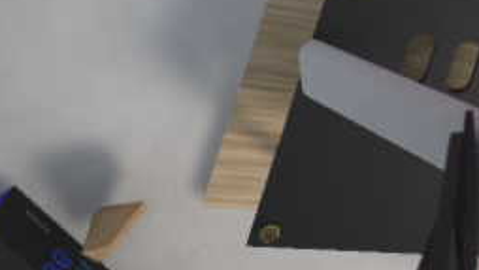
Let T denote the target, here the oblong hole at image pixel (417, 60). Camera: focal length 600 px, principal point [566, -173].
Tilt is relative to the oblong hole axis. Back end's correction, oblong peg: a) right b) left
b

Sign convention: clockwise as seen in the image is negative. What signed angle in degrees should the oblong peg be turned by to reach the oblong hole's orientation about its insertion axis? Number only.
-21.9

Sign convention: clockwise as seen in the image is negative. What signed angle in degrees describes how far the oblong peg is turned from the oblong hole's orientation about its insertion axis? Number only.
21.9

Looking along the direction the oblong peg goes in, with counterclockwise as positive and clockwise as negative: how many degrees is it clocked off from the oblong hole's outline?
21.9°

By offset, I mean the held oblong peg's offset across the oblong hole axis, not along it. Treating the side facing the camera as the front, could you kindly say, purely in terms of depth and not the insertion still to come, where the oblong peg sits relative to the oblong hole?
In front of it

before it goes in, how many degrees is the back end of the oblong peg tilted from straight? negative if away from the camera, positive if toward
+5.3°

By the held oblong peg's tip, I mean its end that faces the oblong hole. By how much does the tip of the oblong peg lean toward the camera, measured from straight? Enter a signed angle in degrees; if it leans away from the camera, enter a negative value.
-5.3°

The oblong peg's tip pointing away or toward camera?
away

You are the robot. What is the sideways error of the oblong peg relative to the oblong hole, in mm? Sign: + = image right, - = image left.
-32.0 mm
